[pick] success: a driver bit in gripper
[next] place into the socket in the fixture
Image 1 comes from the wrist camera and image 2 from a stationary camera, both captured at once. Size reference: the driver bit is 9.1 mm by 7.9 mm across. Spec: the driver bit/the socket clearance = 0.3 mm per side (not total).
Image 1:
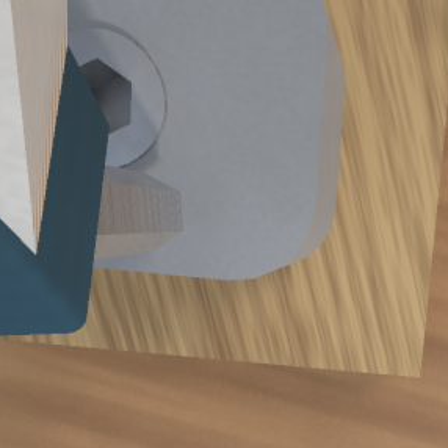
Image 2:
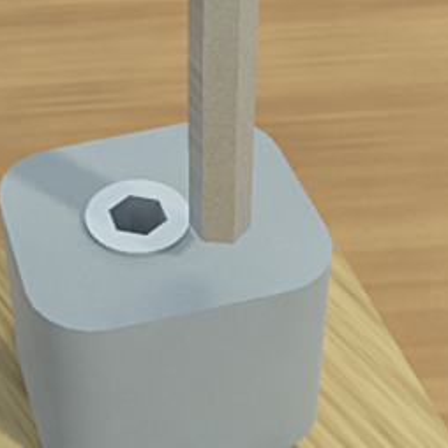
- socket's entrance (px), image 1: (96, 99)
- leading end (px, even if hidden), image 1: (149, 212)
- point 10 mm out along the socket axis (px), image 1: (64, 86)
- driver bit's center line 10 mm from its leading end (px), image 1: (122, 211)
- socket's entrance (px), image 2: (137, 214)
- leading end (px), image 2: (219, 226)
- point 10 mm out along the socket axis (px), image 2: (136, 167)
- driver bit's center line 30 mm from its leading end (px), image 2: (222, 65)
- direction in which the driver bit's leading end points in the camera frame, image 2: [0.08, 0.82, 0.57]
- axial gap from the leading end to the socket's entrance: 7.0 mm
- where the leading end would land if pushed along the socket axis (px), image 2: (218, 260)
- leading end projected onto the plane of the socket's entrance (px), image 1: (165, 213)
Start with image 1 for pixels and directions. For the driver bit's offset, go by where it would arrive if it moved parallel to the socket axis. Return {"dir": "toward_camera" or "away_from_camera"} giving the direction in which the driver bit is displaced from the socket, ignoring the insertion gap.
{"dir": "toward_camera"}
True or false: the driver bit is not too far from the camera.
True
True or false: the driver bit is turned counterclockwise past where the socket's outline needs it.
True
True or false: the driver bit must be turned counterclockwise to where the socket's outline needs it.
False
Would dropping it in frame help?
No
